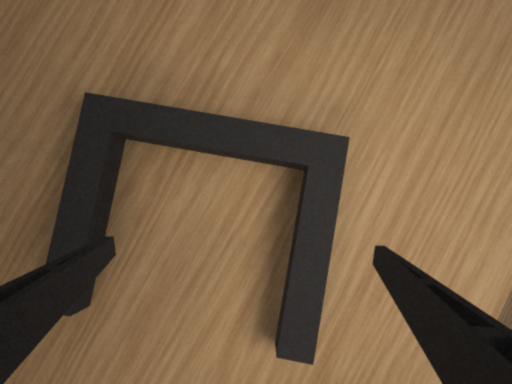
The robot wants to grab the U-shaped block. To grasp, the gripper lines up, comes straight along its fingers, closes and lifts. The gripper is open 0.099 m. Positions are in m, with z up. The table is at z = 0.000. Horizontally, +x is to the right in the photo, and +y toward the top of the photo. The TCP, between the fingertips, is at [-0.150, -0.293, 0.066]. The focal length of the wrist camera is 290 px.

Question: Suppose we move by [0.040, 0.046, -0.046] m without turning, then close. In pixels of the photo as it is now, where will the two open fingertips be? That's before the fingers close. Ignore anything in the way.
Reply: [231, 152] and [412, 157]

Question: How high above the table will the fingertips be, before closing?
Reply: 0.020 m

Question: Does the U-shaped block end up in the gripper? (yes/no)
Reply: no
